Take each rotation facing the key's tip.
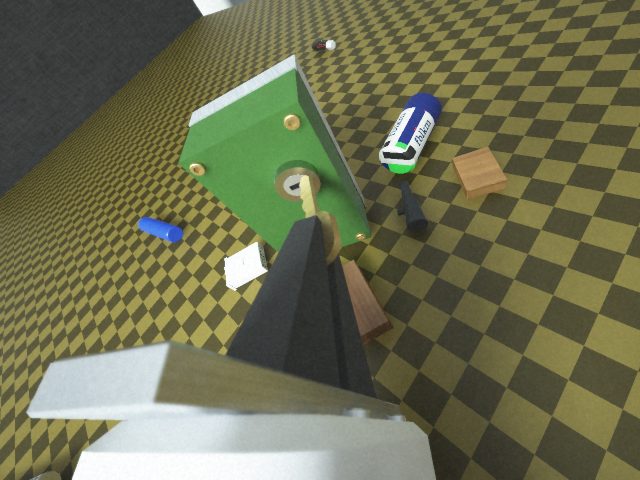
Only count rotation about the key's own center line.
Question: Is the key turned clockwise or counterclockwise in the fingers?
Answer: clockwise

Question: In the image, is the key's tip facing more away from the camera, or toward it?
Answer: away

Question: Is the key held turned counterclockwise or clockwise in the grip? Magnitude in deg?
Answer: clockwise, 25°
